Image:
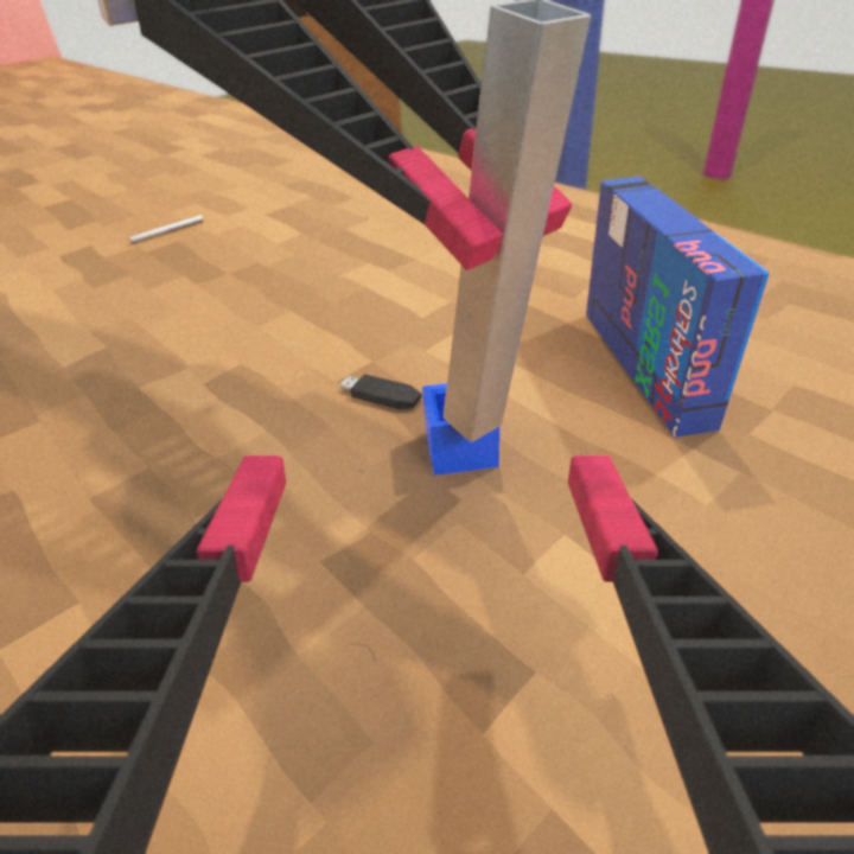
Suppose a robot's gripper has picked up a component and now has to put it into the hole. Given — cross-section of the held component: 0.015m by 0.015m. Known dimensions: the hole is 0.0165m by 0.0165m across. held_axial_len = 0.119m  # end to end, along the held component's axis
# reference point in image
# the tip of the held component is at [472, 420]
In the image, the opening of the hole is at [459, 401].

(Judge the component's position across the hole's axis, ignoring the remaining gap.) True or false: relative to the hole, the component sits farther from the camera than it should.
False

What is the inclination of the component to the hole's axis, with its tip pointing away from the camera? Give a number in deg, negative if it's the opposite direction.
7

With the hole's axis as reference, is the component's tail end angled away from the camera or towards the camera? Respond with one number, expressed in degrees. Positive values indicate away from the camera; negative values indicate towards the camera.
-7

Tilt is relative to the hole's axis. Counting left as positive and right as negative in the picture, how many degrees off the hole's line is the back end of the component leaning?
-7°

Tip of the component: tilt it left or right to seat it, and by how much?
Right by 7°

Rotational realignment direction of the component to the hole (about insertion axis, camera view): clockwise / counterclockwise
clockwise

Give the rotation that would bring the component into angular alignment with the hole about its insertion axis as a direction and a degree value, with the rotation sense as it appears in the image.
clockwise 32 deg
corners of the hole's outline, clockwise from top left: [434, 391], [477, 385], [486, 412], [440, 418]
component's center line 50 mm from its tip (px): [492, 297]
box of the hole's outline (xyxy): [434, 385, 486, 418]
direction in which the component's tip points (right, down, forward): [-0.06, 0.68, 0.73]
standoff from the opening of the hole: 0.3 cm
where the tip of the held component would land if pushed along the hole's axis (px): [472, 427]
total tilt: 10°
